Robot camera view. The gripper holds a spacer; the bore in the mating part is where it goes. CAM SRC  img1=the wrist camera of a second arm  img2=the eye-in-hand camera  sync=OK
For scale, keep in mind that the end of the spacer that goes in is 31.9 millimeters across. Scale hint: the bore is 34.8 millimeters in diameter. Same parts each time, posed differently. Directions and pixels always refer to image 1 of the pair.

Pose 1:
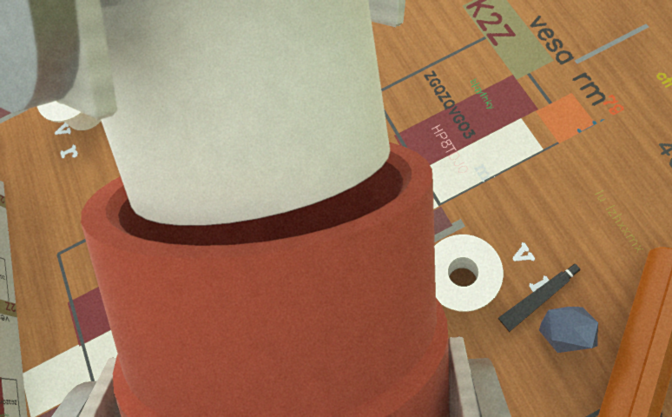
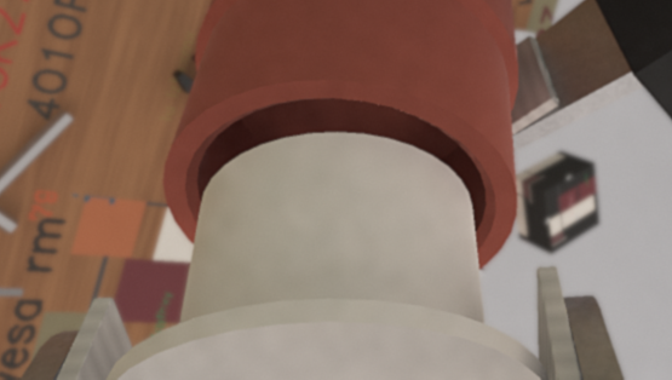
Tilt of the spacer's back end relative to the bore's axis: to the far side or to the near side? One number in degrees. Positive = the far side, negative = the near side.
0

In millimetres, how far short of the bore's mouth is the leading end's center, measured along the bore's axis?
1.6 mm

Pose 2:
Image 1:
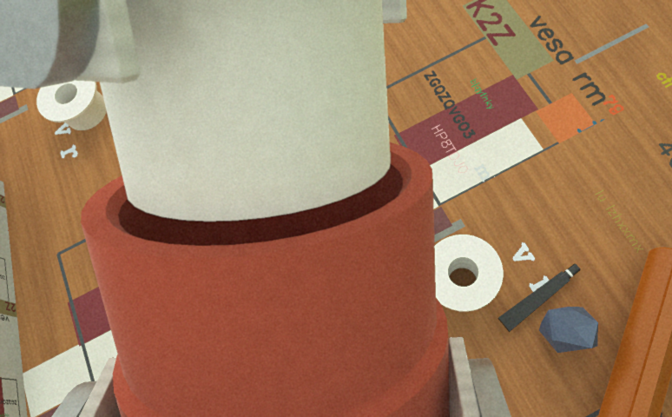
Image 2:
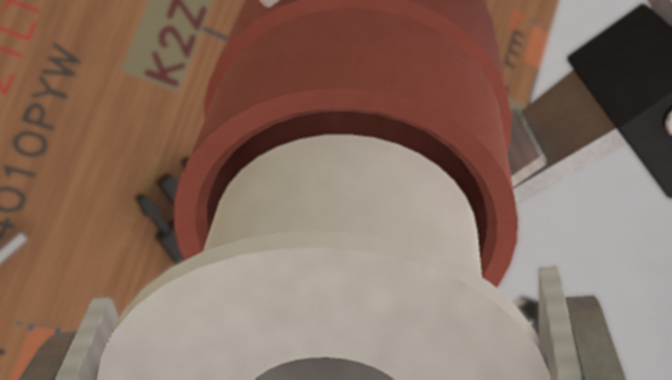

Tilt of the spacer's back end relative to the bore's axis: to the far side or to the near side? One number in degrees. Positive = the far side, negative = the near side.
0

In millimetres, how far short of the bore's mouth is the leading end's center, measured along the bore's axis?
1.4 mm

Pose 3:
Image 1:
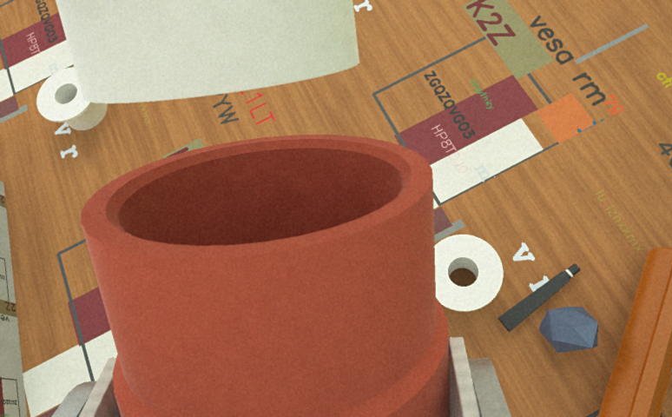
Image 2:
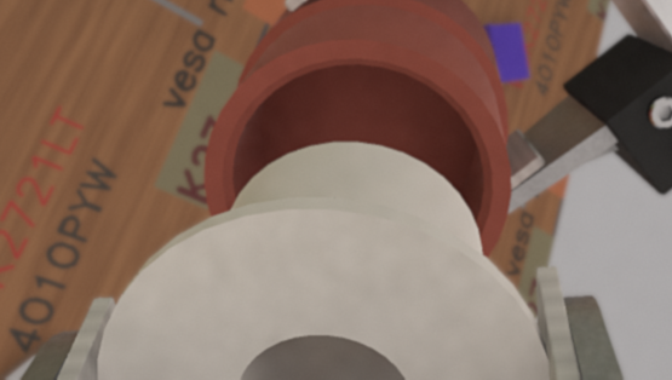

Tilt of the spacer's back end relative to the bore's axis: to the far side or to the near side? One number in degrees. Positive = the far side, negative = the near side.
+3

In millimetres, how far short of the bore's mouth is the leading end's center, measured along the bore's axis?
12.7 mm

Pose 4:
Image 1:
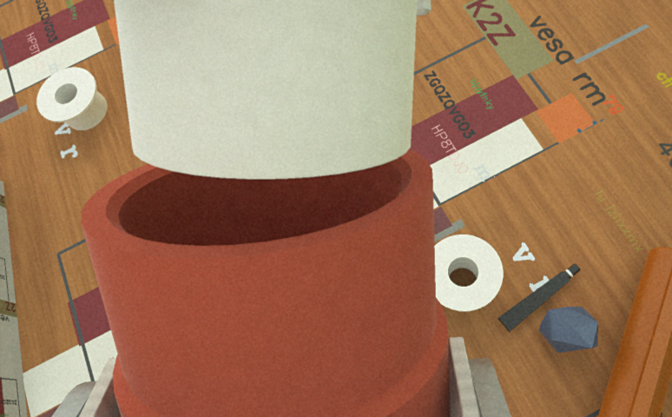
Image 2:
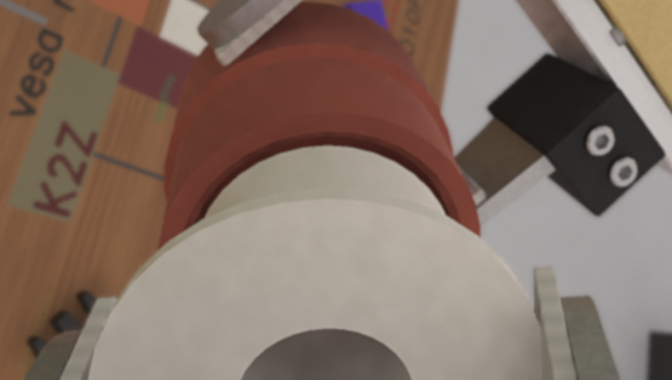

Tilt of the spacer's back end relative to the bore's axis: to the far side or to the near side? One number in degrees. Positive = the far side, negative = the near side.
+1

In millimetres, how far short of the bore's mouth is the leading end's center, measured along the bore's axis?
5.6 mm
